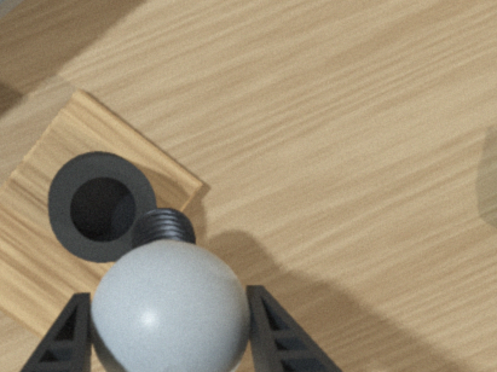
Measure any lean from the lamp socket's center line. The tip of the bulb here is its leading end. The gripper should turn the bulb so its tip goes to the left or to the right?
So the tip goes to the left.

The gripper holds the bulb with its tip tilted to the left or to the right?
The tip is tilted to the right.

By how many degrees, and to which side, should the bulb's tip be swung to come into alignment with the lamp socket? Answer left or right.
5.6 degrees, left

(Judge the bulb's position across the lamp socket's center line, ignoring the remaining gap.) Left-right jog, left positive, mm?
13 mm

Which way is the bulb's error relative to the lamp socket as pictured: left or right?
Right

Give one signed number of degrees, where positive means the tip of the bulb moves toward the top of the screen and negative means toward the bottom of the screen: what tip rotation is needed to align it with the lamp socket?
-21.6

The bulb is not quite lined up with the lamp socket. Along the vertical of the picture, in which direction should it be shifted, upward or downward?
Upward

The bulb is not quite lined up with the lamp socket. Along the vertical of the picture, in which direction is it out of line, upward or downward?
Downward
